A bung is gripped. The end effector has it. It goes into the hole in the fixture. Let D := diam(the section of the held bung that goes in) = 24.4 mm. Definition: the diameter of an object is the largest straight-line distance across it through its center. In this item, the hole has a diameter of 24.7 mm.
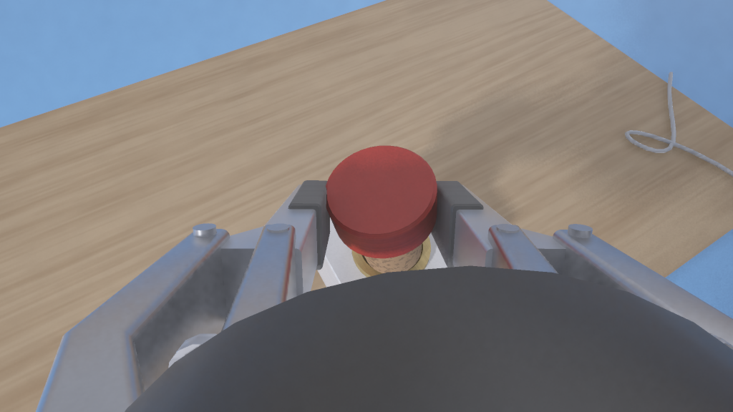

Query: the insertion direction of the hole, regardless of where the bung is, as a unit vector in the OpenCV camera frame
[-0.01, 0.55, 0.84]
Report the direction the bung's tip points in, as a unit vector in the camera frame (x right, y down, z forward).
[0.15, 0.54, 0.83]
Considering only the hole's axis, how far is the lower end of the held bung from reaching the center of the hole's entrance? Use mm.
1.9 mm
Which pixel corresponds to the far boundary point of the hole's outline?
(394, 218)
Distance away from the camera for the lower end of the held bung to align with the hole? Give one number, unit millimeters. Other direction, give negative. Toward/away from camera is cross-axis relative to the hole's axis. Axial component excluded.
2.3
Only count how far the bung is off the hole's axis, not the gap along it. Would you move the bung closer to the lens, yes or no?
No
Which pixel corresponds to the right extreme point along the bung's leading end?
(421, 249)
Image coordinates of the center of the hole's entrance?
(391, 244)
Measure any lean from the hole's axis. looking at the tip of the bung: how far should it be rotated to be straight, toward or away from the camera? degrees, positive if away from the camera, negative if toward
-2°
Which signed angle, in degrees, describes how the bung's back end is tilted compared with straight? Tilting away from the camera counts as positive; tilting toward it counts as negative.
-2°
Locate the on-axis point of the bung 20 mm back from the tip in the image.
(386, 221)
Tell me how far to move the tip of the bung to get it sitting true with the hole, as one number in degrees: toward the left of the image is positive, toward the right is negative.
9°
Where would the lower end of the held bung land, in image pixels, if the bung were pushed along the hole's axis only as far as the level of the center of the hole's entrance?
(392, 250)
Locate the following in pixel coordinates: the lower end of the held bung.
(392, 247)
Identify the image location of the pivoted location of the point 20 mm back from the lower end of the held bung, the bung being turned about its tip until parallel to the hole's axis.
(396, 220)
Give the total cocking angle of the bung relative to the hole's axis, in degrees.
9
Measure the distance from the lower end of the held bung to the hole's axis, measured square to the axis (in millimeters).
2.3
